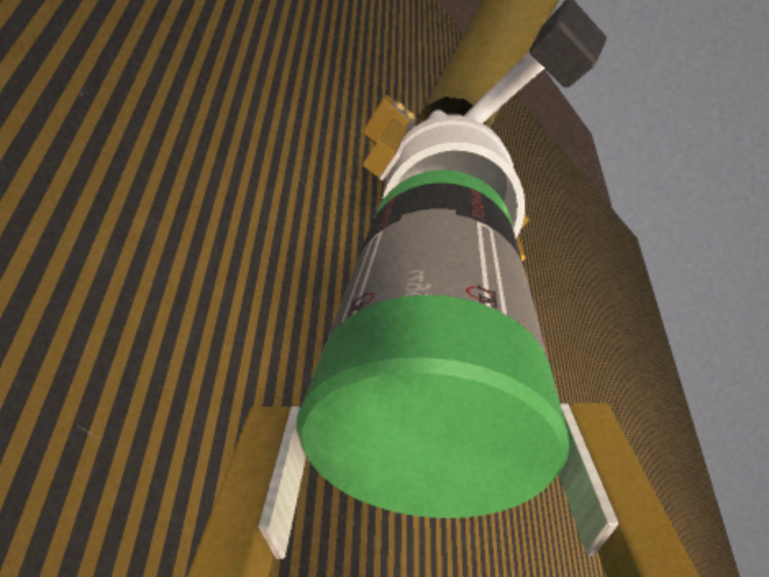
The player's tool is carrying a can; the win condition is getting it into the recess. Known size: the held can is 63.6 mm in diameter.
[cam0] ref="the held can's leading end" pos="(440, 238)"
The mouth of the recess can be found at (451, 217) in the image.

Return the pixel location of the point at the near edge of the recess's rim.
(446, 150)

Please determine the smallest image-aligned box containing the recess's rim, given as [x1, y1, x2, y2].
[387, 150, 517, 271]

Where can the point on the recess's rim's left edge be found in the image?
(388, 224)

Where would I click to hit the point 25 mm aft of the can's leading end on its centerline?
(438, 266)

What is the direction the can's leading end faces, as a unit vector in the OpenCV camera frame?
[0.10, -0.62, 0.78]

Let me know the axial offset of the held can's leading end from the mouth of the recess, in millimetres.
24

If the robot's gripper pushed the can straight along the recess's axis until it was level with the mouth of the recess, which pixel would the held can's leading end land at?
(439, 215)

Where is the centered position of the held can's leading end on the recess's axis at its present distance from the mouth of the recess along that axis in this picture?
(454, 239)

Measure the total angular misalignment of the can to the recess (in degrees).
3
